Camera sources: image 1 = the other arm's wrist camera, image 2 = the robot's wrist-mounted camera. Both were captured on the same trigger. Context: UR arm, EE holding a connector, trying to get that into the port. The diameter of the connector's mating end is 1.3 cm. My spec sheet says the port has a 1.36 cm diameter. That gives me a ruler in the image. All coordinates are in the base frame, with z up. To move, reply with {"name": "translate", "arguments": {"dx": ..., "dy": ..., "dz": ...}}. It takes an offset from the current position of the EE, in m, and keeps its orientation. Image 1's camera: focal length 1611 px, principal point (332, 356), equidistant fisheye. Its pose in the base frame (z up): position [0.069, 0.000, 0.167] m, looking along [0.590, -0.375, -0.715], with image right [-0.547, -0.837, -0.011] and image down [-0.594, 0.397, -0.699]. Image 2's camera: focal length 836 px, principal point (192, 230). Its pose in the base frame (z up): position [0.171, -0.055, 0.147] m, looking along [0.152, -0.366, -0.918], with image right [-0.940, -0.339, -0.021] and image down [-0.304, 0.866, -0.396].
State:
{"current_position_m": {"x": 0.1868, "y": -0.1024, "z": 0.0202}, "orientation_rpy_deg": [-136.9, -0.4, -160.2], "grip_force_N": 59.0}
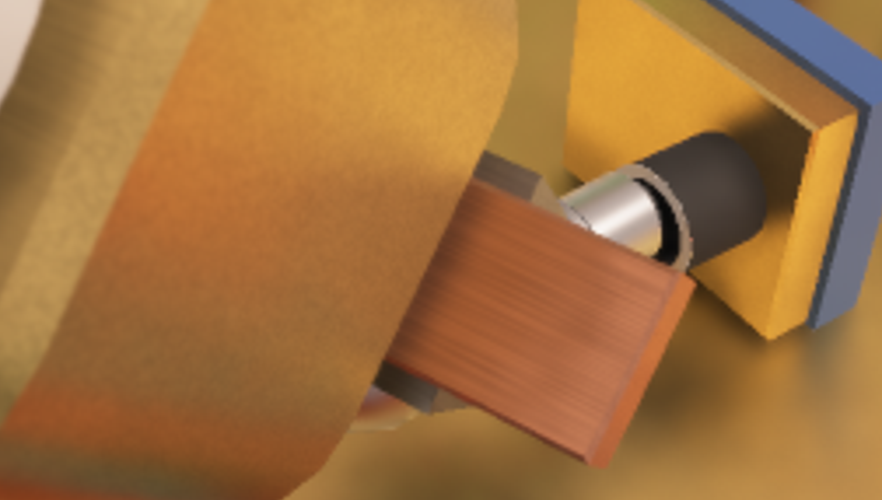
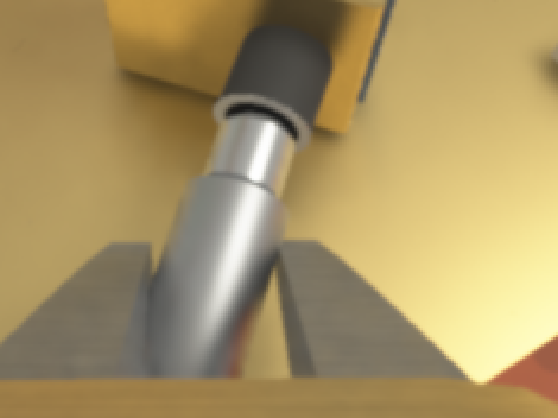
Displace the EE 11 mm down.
{"name": "translate", "arguments": {"dx": 0.0000, "dy": 0.0000, "dz": -0.0110}}

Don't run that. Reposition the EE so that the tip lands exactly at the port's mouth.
{"name": "translate", "arguments": {"dx": 0.0004, "dy": -0.0029, "dz": -0.0041}}
